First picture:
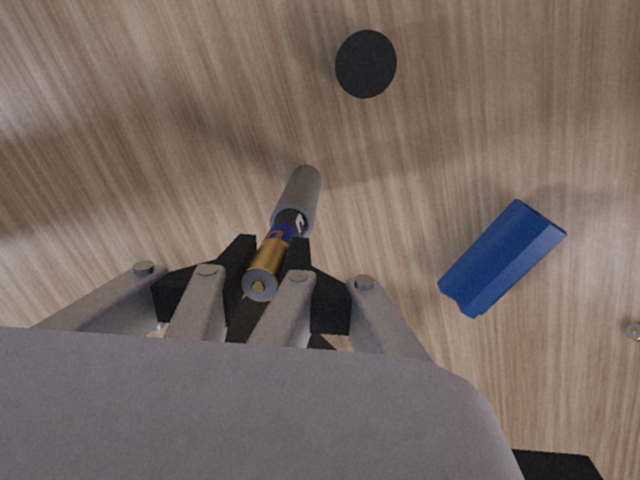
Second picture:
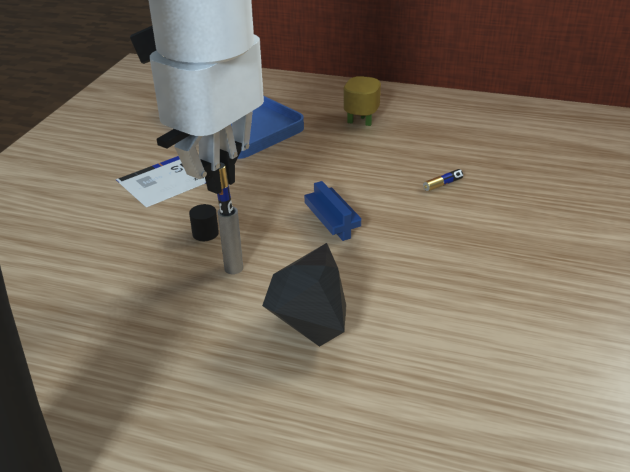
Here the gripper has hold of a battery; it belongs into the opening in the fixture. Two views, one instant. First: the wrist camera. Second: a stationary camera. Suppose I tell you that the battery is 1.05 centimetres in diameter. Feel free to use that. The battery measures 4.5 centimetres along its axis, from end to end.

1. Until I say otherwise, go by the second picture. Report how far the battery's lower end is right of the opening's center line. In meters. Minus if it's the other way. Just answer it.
-0.0009
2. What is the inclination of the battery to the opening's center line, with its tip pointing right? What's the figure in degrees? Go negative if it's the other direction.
3
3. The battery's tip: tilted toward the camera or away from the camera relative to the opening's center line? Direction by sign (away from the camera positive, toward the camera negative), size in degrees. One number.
1
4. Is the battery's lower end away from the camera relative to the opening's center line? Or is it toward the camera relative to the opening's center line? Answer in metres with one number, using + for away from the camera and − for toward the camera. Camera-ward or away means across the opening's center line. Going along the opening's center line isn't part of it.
0.0006
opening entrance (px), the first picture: (291, 224)
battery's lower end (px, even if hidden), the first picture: (290, 222)
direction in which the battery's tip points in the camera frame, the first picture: [0.11, -0.42, 0.90]
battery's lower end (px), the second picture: (226, 210)
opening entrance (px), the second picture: (227, 211)
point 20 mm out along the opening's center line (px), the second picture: (225, 191)
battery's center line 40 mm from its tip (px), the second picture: (219, 169)
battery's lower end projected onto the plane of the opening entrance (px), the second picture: (226, 211)
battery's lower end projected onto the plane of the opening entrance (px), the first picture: (290, 222)
